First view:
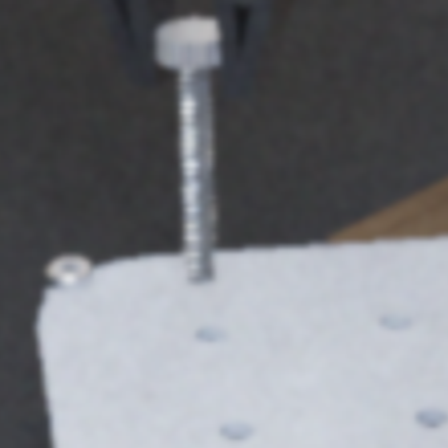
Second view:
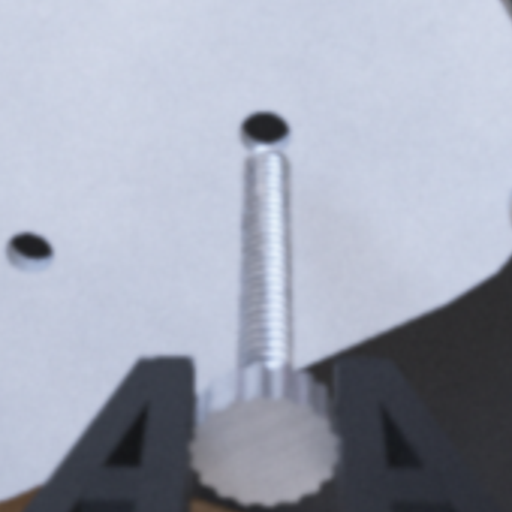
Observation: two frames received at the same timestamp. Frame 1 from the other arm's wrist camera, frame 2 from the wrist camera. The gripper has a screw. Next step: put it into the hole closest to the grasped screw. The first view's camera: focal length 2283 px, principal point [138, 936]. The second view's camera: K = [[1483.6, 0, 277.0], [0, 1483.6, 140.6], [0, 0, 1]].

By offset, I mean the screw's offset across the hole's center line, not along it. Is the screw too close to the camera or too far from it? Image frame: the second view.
Too close
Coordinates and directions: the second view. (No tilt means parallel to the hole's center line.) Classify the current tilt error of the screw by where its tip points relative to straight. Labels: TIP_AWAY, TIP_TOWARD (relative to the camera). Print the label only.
TIP_TOWARD
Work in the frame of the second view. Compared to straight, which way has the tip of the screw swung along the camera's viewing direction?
Toward the camera
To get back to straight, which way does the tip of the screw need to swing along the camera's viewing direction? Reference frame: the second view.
Away from the camera
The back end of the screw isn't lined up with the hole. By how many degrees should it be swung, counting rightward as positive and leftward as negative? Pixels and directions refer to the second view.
-4°
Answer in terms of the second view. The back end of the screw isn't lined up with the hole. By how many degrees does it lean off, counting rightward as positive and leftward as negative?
+4°
